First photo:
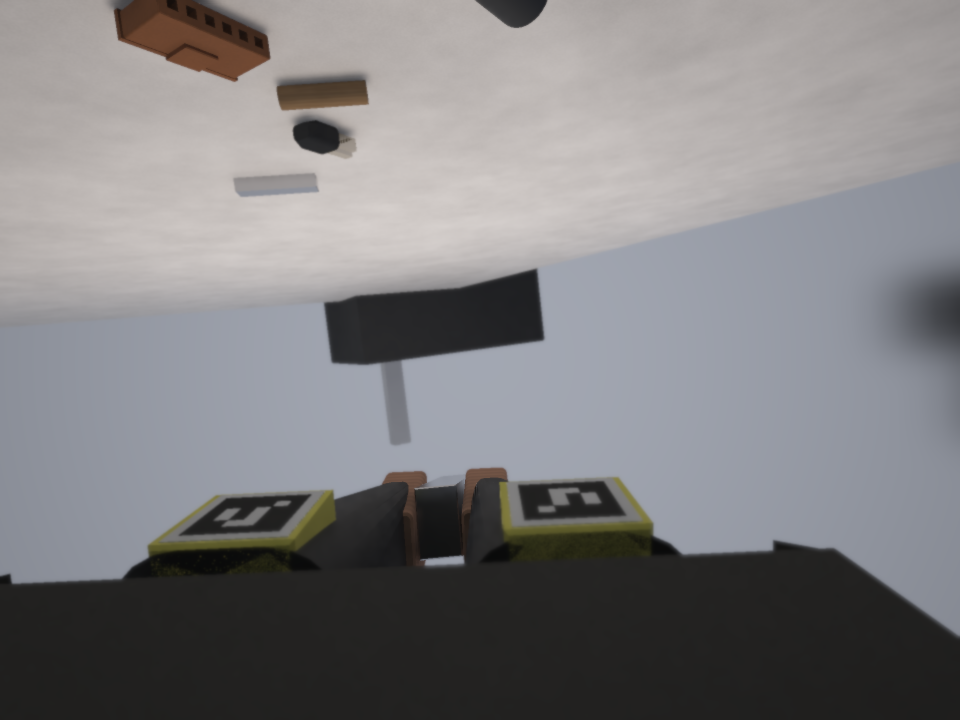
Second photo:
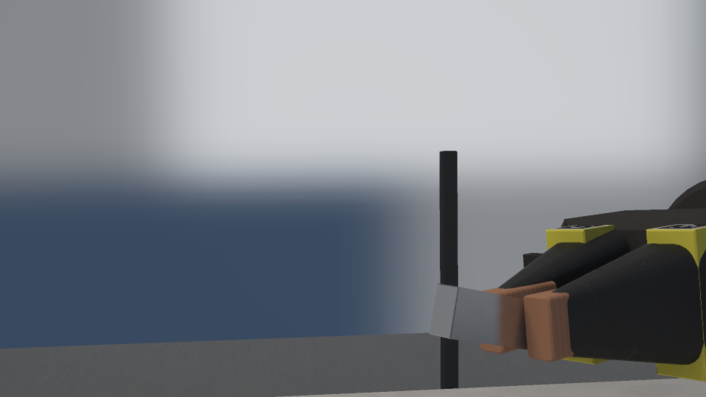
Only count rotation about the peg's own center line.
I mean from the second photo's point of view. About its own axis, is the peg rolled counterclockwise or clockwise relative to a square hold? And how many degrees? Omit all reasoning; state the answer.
clockwise, 3°
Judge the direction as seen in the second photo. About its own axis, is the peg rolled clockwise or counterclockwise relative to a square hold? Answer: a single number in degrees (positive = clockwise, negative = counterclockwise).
+3
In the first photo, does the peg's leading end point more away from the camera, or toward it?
away
